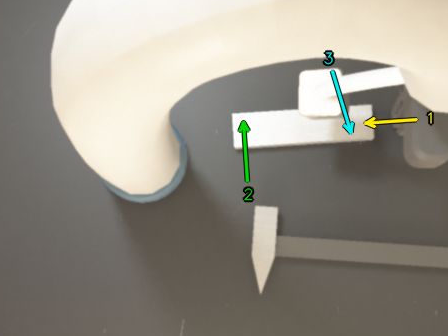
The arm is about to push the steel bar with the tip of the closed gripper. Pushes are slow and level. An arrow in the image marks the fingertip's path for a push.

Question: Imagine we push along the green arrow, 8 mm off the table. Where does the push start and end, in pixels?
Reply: From (247, 180) to (243, 122)

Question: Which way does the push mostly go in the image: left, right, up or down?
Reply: up

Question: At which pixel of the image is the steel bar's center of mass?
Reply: (302, 127)

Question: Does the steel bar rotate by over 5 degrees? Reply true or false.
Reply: true
